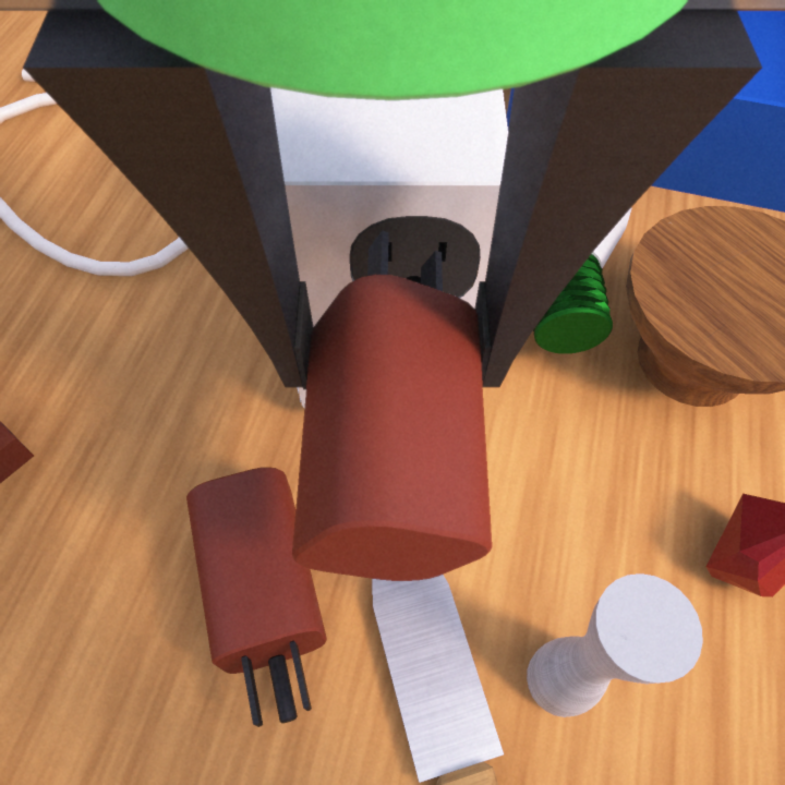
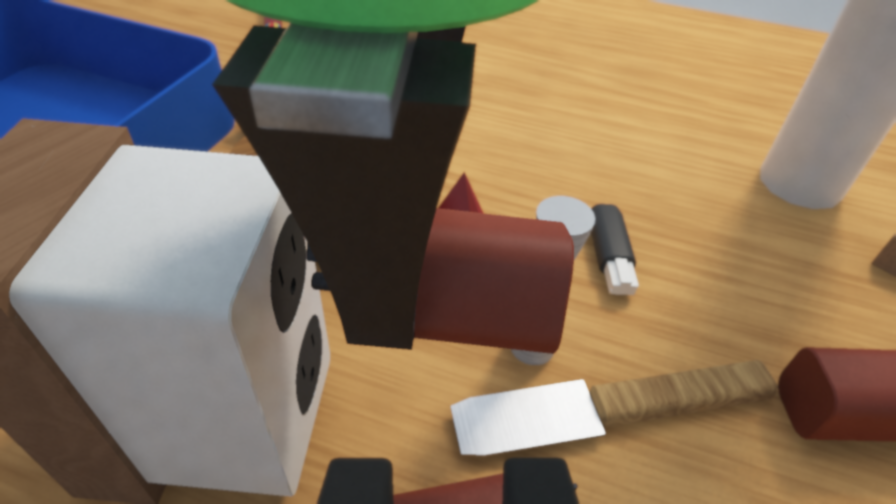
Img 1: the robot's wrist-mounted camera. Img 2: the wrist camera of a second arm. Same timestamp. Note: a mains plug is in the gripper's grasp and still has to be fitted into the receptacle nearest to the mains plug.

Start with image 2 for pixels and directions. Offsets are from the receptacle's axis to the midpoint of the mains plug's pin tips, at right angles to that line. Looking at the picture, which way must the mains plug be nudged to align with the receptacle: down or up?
Down

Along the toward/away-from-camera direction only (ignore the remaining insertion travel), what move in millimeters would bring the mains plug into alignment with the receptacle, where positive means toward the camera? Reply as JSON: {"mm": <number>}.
{"mm": -12.2}
